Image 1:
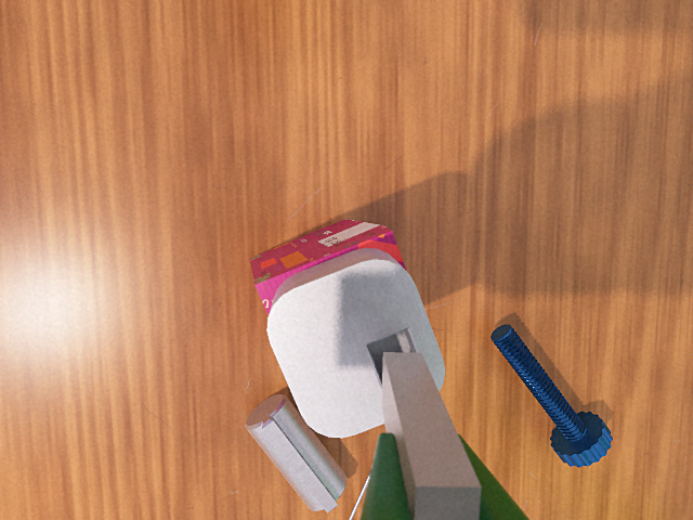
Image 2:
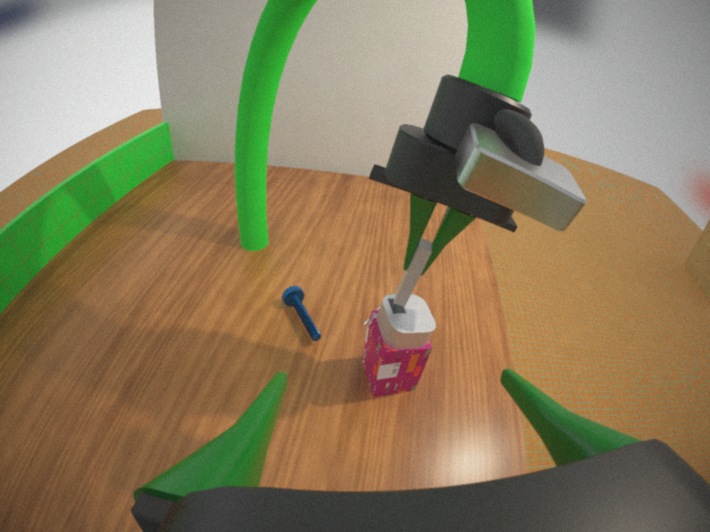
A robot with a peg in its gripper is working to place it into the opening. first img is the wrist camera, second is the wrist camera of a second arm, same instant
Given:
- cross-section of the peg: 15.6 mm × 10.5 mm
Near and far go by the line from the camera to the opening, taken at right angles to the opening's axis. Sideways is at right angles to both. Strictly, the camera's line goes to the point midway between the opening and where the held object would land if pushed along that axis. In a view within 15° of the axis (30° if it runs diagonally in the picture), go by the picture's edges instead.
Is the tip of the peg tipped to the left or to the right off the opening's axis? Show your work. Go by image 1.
Tip at (401, 379)
50 mm back along its center line: (434, 490)
If it were straight, that would be at (448, 485)
The difference has a component of 14.8 px to the left
At about 5.52 px/mm, that's 14.8 / 5.52 = 2.7 mm
Its tail end leans asin(2.7 / 50) = 3° that way, so its tip points to the right
Answer: Right
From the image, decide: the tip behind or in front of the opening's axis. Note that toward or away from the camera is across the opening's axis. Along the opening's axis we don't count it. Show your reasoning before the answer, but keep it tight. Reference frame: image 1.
Image 1: tip at (401, 379), opening at (398, 365)
Image 2: tip at (399, 299), opening at (397, 305)
Let g be the gap along the axis, d the offset away from image 1's camera, and s the offset to the right in image 1
s ≈ -0.8 mm
In image 1 it looks 3.7 mm out along the axis: 0.39 g + 0.92 d + 0.01 s = 3.7
In image 2 it looks 6.2 mm out along the axis: 0.76 g + 0.53 d - 0.38 s = 6.2
Solving: g = 7.0 mm, d = 1.1 mm
Answer: Behind
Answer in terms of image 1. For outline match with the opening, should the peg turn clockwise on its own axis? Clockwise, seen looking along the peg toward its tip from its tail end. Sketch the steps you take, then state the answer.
Across its tip, its midline runs from (382, 379) to (420, 379)
Matched to the opening, that would run from (383, 386) to (419, 372)
So it's rolled about 22° clockwise
Answer: No
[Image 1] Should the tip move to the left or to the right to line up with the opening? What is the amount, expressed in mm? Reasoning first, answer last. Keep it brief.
Tip at (401, 379), opening at (398, 365)
Gap along the axis ≈ 7.1 mm
Pushed straight in, it lands at (397, 370)
Its miss has a component of 2.6 px to the left
Scale that way ≈ 3.49 px/mm
Offset = 2.6 / 3.49 = 0.7 mm
Answer: 0.7 mm right
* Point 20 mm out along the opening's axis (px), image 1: (411, 394)
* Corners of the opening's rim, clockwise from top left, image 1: (366, 346), (408, 329), (428, 384), (388, 400)
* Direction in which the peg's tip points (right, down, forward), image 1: [-0.02, -0.18, 0.98]
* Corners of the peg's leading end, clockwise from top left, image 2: (395, 292), (405, 295), (404, 306), (393, 303)
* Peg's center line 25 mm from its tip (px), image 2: (409, 278)
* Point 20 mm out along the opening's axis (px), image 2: (403, 289)
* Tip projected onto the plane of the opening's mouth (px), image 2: (397, 305)
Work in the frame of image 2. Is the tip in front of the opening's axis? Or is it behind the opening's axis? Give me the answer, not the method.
Behind
